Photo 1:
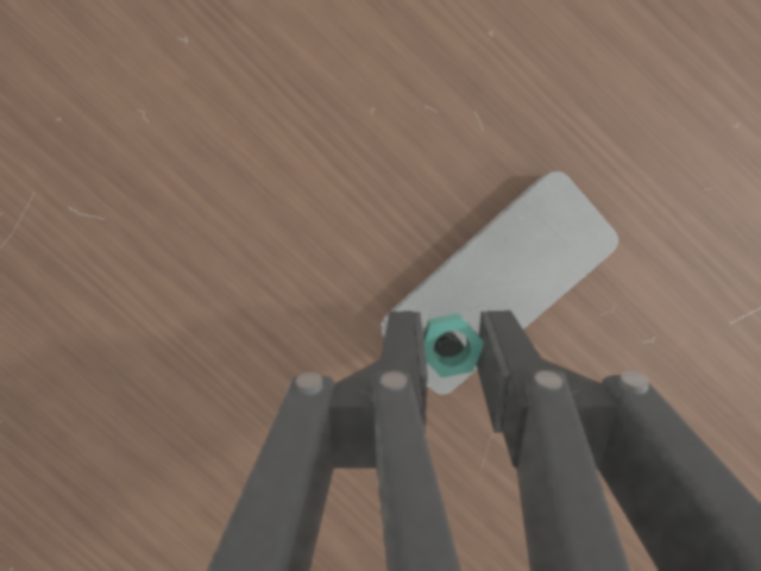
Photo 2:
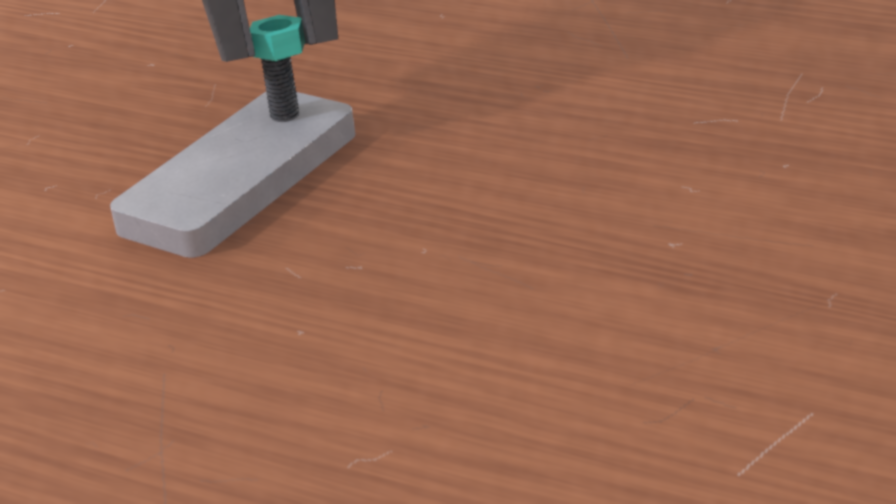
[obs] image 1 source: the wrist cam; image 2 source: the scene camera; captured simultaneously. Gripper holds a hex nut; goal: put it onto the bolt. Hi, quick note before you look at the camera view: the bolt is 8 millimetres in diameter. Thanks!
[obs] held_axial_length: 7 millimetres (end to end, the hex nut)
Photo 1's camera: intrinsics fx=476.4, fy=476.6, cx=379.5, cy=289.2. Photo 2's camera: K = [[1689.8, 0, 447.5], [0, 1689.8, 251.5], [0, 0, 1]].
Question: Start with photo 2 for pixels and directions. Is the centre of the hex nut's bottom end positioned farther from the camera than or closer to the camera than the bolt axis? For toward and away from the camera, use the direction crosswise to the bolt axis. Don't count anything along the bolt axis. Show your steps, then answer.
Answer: Photo 2: leading end at [279, 50], bolt at [274, 47]
Photo 1: leading end at [448, 340], bolt at [451, 354]
Let g be the gap along the axis, d the offset away from photo 2's camera, and s the offset to the right in photo 2
s ≈ 1.2 mm
In photo 2 it looks -0.8 mm out along the axis: 0.9 g + 0.43 d = -0.8
In photo 1 it looks -3.1 mm out along the axis: 0.25 g + 0.77 d - 0.58 s = -3.1
Solving: g = 0.7 mm, d = -3.4 mm
So: closer

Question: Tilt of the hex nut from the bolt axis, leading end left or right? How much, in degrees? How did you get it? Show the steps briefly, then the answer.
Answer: Leading end at [279, 50]
10 mm back along its center line: [273, 13]
If it were straight, that would be at [273, 14]
The difference has a component of 0.2 px left
At about 4.0 px/mm, that's 0.2 / 4.0 = 0.0 mm
Its rear end leans asin(0.0 / 10) = 0° that way
So: 0 degrees

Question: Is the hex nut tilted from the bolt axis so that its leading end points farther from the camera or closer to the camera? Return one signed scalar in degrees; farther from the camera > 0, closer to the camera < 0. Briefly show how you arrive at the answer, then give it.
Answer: If it were straight, the hex nut would be seen about 64° from end-on
It's seen about 69° from end-on
Its rear end leans 69 - 64 = 5° farther from the camera, so its leading end points closer to the camera
So: -5

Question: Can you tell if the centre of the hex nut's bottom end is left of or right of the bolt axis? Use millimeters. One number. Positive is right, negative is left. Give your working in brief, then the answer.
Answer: Leading end at [279, 50], bolt at [274, 47]
Gap along the axis ≈ 0.7 mm
Pushed straight on, it lands at [279, 52]
Its miss has a component of 4.5 px right
Scale that way ≈ 3.94 px/mm
Offset = 4.5 / 3.94 = 1.1 mm
So: 1.1

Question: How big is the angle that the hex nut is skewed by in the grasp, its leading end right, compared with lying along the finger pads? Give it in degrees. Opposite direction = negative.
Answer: 0
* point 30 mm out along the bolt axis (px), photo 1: [472, 391]
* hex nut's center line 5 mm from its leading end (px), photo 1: [451, 346]
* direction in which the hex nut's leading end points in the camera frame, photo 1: [0.02, -0.17, 0.99]
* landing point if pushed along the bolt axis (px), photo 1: [448, 340]

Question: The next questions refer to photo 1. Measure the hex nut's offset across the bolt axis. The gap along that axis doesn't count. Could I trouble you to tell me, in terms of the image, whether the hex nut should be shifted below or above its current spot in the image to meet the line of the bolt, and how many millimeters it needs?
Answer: Below, 3.5 mm

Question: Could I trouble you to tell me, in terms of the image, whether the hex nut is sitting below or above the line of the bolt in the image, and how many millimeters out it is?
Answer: Above, 3.5 mm

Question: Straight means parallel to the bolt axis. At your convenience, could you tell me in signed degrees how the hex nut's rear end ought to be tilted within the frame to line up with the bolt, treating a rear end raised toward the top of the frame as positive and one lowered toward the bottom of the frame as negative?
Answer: +5°

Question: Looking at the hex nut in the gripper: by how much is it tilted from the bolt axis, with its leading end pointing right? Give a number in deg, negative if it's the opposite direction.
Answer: 0
